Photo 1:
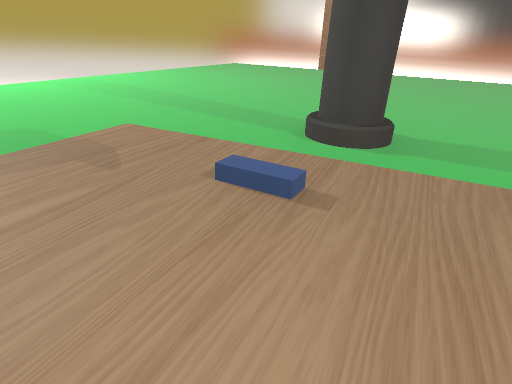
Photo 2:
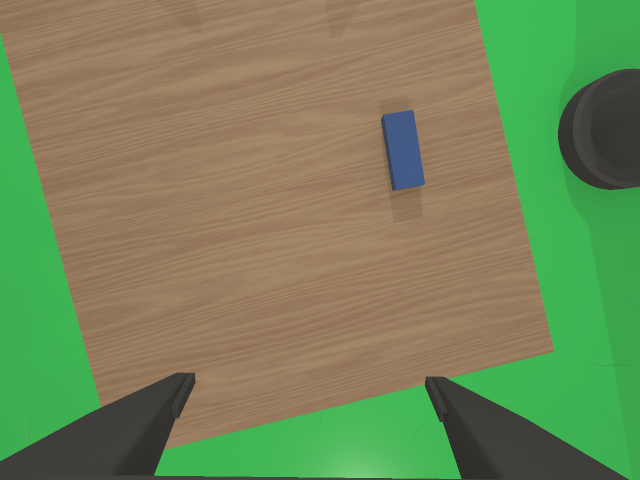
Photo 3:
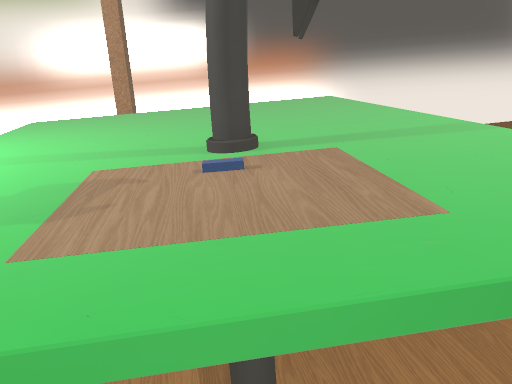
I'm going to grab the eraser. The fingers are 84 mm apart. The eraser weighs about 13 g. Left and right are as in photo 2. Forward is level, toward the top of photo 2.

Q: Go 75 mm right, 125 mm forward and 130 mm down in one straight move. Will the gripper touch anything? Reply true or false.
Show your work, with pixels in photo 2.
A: Path of the gripper's tip: [310, 378] to [417, 130]
Height above the table: 166 mm to 36 mm
Nothing is in the way.
Answer: false
